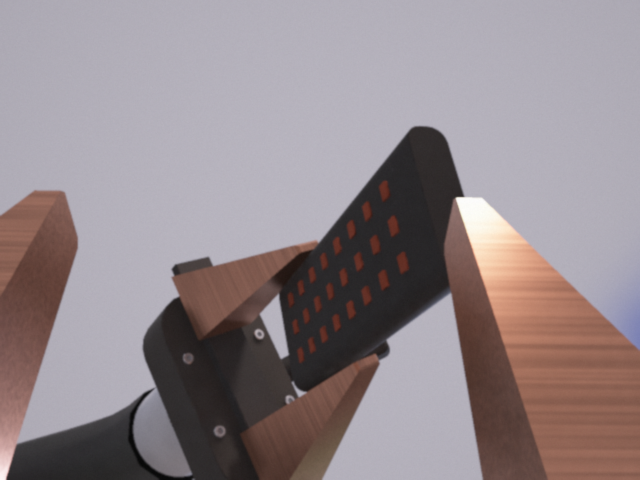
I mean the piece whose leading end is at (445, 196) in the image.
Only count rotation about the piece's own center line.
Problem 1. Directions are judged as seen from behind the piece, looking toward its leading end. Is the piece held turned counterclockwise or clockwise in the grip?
Counterclockwise

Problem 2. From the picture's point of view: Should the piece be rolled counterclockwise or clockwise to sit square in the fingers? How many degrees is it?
Counterclockwise, 17 degrees
